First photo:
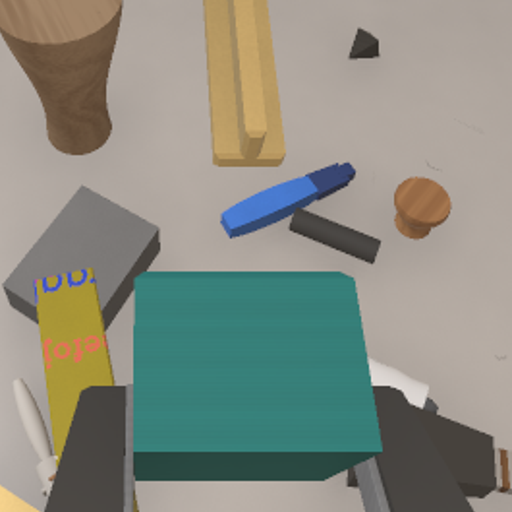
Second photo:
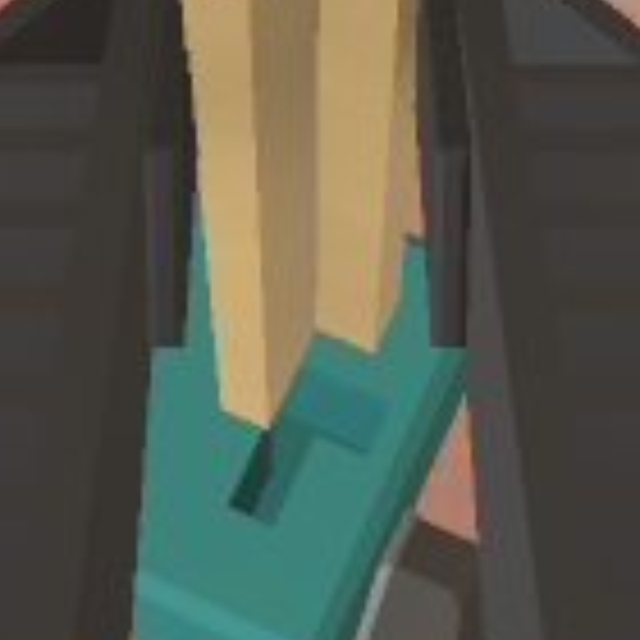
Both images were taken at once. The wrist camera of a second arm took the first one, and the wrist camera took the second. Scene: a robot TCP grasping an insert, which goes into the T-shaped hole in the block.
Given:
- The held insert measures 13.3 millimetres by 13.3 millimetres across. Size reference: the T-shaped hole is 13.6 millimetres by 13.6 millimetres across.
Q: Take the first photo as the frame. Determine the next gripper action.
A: It's lined up and straight, so push it straight in.
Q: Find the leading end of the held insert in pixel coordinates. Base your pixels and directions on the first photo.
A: [252, 152]
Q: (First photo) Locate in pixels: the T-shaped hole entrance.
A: [266, 300]
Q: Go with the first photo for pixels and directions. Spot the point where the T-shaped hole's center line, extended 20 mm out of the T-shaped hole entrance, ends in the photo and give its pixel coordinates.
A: [255, 187]
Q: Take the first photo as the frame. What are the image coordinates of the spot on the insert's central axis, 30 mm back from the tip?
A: [239, 22]
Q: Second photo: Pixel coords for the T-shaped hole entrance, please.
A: [284, 443]
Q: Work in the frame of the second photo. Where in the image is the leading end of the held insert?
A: [282, 343]
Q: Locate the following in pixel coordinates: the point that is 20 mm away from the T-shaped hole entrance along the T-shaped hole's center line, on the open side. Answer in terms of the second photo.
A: [283, 372]
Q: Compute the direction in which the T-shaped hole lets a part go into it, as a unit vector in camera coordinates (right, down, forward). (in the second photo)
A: [0.00, 0.46, 0.89]
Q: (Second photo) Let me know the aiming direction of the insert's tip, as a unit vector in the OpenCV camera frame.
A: [0.00, 0.46, 0.89]
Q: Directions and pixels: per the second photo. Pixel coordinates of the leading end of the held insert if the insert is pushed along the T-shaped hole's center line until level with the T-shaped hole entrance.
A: [285, 441]
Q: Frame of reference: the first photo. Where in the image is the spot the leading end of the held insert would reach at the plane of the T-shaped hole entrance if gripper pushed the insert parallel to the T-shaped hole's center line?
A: [266, 301]
